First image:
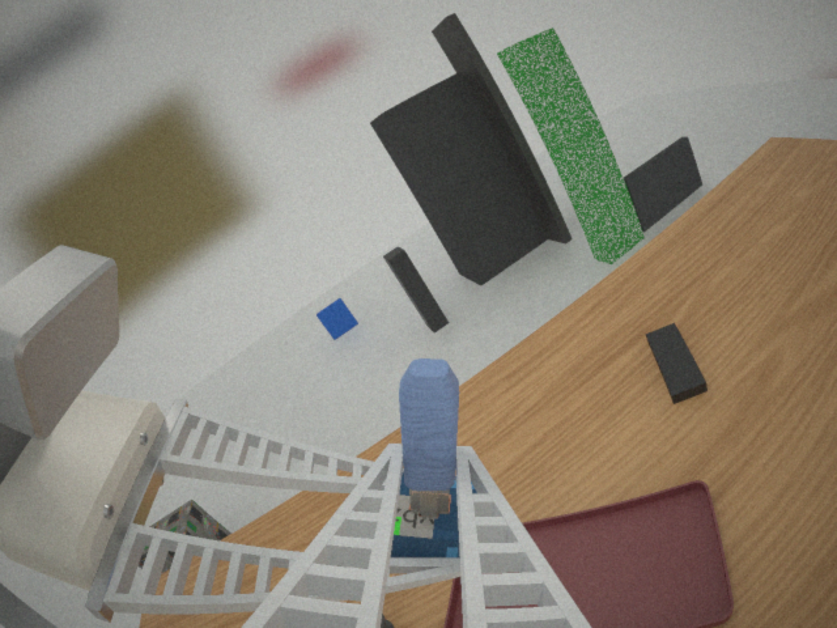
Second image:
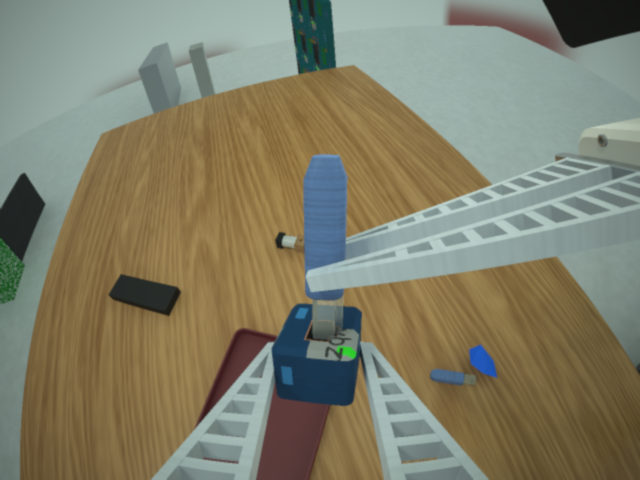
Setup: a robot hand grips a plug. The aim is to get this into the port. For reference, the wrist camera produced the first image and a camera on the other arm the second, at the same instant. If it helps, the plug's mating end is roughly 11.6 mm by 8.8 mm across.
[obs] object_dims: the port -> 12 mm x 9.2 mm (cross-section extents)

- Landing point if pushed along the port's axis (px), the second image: [325, 330]
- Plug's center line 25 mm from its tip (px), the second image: [325, 259]
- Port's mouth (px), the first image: [430, 502]

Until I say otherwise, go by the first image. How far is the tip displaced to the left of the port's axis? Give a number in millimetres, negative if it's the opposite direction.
0.1

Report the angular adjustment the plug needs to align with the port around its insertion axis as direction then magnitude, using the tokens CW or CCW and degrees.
CW 4

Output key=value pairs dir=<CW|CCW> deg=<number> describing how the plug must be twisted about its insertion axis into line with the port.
dir=CW deg=4
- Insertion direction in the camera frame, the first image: [-0.01, 0.88, 0.48]
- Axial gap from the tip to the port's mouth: 0.4 mm

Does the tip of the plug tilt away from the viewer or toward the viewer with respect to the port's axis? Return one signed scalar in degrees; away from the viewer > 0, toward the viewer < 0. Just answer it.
1
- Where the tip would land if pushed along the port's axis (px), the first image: [429, 506]
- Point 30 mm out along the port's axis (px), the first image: [433, 436]
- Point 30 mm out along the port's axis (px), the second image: [317, 243]
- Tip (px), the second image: [325, 329]
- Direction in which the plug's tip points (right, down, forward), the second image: [0.00, 0.94, 0.33]
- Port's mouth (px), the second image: [319, 330]

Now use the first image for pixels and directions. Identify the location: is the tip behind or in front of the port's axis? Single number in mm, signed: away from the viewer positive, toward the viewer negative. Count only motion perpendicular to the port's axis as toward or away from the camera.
-1.8

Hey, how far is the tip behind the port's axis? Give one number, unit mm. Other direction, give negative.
-1.8
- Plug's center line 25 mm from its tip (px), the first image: [429, 454]
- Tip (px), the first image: [429, 505]

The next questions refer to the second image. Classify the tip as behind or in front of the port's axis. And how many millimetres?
0.3 mm in front

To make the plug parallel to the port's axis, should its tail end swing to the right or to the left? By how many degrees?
1° left
